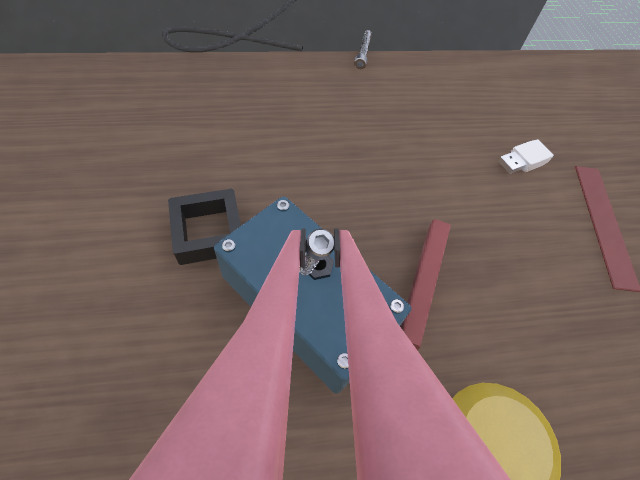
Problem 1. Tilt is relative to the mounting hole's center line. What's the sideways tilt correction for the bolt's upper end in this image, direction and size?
Left, 7°
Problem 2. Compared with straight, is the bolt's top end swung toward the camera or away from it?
The top end is swung toward the camera.
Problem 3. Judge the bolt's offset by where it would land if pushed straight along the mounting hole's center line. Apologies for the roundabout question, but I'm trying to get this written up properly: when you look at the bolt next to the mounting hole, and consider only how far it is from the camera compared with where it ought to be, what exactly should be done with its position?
Move it farther from the camera
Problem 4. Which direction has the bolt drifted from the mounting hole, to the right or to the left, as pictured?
It has drifted to the left.
